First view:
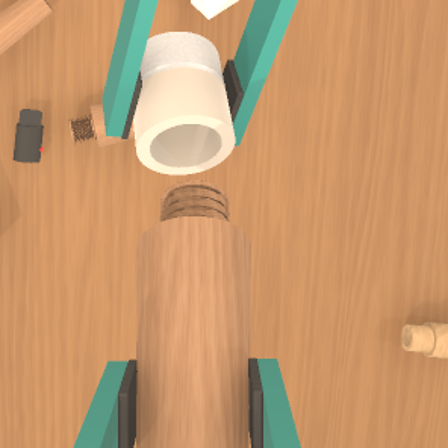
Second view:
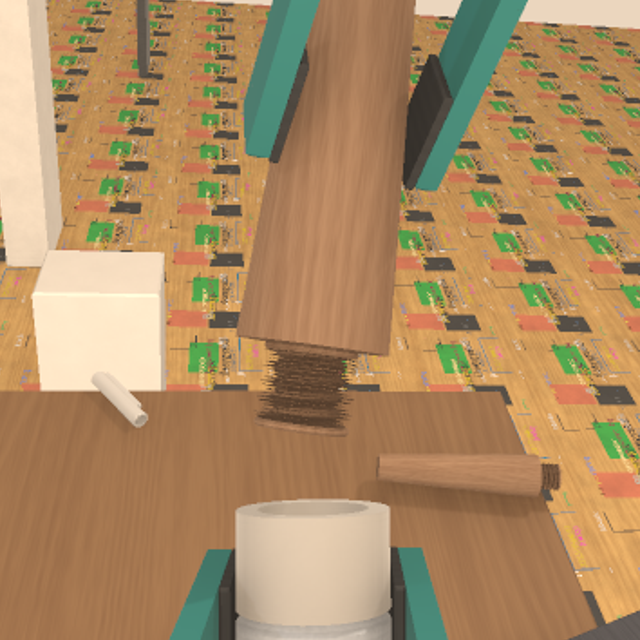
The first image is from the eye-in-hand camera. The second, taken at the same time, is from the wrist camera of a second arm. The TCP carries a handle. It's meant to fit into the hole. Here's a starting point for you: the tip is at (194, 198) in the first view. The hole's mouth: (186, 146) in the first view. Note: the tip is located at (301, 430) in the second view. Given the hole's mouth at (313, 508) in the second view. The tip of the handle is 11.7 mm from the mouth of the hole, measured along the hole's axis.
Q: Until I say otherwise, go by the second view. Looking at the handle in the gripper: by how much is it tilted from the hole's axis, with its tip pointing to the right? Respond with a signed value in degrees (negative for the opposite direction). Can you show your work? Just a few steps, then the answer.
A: Tip at (301, 430)
50 mm back along its center line: (342, 127)
If it were straight, that would be at (299, 127)
The difference has a component of 42.7 px to the right
At about 5.99 px/mm, that's 42.7 / 5.99 = 7.1 mm
Its rear end leans asin(7.1 / 50) = 8° that way, so its tip points to the left
So: -8
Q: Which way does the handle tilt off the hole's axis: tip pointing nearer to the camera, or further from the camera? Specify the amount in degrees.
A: Further, 2°
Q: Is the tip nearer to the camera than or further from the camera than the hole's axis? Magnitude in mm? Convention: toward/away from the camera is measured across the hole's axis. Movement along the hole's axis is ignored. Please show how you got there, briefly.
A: The second view: tip at (301, 430), hole at (313, 508)
The first view: tip at (194, 198), hole at (186, 146)
Let g be the gap along the axis, d the offset away from the second view's camera, and s the offset to the right in the second view
s ≈ -1.8 mm
In the second view it looks 12.2 mm out along the axis: 0.99 g + 0.12 d = 12.2
In the first view it looks 12.3 mm out along the axis: 0.81 g + 0.56 d - 0.19 s = 12.3
Solving: g = 11.8 mm, d = 4.3 mm
So: Further, 4.3 mm
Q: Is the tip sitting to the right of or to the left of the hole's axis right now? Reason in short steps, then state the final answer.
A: Tip at (301, 430), hole at (313, 508)
Gap along the axis ≈ 11.7 mm
Pushed straight in, it lands at (301, 504)
Its miss has a component of 11.5 px to the left
Scale that way ≈ 6.39 px/mm
Offset = 11.5 / 6.39 = 1.8 mm
So: Left
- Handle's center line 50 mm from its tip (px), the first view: (192, 414)
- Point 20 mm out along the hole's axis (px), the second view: (312, 377)
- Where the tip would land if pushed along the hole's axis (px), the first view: (188, 158)
